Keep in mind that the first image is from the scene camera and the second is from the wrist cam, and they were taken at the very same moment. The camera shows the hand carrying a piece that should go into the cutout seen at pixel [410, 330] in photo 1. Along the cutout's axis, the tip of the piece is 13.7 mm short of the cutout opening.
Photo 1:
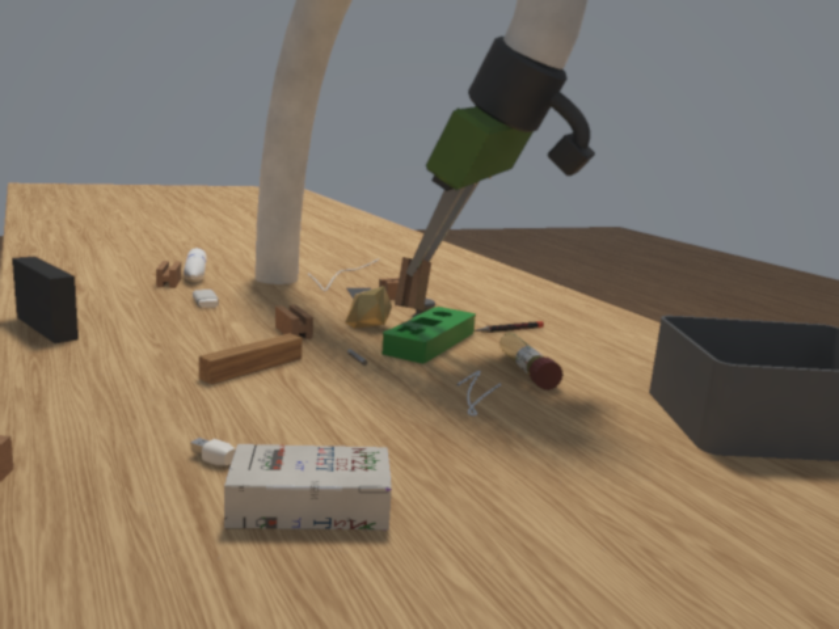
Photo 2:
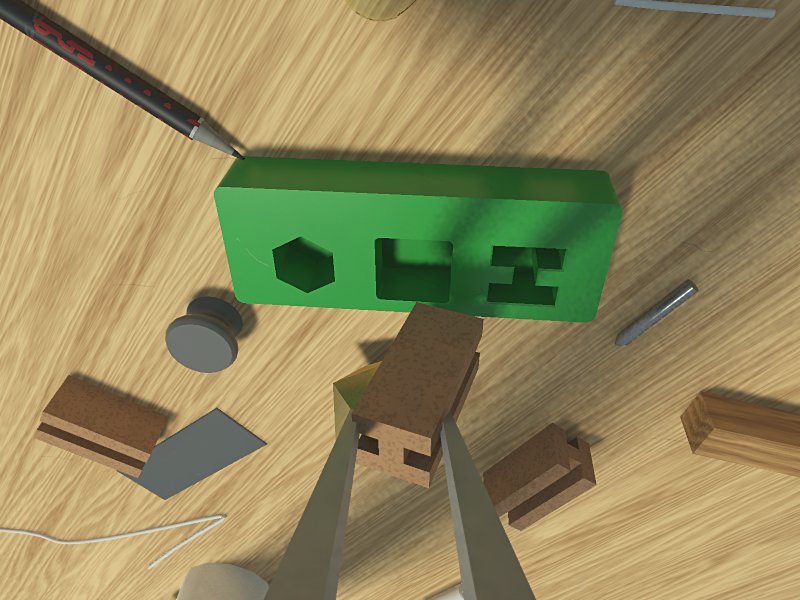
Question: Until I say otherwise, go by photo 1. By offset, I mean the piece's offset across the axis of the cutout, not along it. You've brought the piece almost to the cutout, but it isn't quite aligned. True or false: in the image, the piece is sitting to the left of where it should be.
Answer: True
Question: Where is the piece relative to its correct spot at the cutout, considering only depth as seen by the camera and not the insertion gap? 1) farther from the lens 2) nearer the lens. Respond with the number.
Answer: 1
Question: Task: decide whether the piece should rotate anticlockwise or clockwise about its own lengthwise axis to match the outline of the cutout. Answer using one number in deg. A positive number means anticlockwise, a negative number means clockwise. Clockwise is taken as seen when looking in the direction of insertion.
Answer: 0.0
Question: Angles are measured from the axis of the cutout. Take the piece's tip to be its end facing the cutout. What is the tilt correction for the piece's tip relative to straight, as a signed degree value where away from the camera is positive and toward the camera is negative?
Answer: +15.7°
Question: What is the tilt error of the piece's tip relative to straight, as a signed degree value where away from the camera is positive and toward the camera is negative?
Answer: -15.7°
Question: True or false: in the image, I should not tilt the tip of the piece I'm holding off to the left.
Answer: True
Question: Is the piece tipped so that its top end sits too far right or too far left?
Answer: right
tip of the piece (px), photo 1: (409, 308)
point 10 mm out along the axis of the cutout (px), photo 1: (411, 319)
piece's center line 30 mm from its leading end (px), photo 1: (414, 277)
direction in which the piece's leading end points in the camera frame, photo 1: [-0.17, 0.99, 0.00]
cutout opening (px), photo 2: (525, 277)
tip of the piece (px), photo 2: (448, 336)
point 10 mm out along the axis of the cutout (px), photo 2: (527, 296)
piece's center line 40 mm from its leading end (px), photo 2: (401, 430)
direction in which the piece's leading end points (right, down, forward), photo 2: [0.37, -0.61, 0.70]
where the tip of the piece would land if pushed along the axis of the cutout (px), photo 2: (449, 308)
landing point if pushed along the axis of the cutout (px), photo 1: (408, 321)
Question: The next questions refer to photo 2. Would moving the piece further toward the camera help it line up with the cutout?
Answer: Yes
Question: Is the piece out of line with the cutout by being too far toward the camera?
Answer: No
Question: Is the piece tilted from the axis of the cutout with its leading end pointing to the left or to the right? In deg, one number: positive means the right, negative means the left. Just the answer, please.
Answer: 16.7
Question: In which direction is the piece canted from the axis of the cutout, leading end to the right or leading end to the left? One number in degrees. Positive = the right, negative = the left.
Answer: 16.7
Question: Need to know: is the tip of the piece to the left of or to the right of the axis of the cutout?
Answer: left
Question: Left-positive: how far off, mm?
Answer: 24.8 mm
